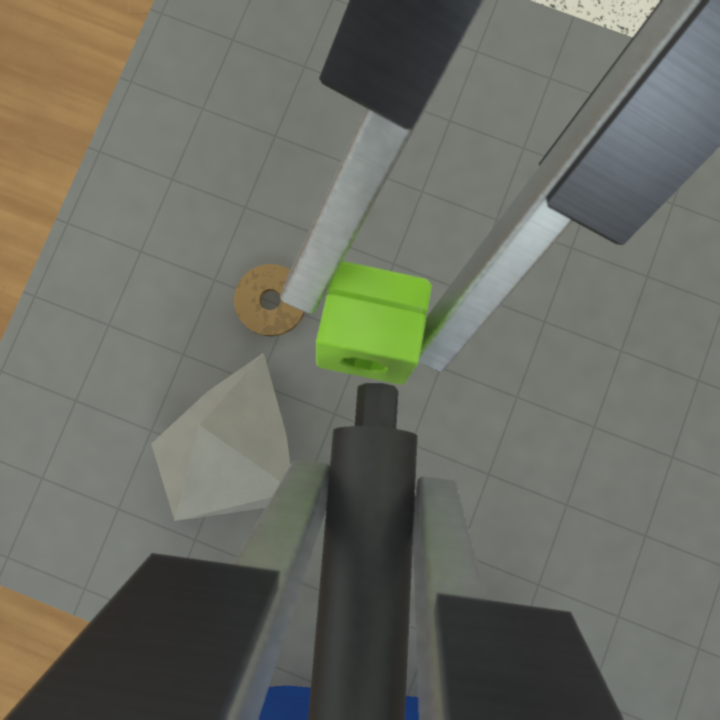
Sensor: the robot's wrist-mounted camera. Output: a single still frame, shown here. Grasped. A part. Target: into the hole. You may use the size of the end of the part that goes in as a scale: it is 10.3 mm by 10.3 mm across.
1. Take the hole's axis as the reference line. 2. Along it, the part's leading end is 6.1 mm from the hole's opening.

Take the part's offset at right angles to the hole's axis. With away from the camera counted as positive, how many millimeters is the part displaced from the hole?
-4.0 mm
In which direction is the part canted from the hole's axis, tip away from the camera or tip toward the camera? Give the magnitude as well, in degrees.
away, 1°
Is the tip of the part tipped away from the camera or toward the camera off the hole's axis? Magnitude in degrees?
away, 1°
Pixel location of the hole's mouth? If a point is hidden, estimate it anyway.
x=363, y=365
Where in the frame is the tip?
x=378, y=387
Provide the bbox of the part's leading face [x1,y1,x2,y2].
[359, 382, 397, 391]
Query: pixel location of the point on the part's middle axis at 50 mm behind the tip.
x=365, y=587
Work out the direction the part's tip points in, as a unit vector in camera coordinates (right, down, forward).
[0.07, -0.96, 0.27]
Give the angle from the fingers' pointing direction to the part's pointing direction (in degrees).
65°
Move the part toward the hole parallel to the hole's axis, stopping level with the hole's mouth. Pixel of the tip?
x=382, y=365
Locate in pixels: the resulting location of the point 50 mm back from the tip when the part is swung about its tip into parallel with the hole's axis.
x=339, y=583
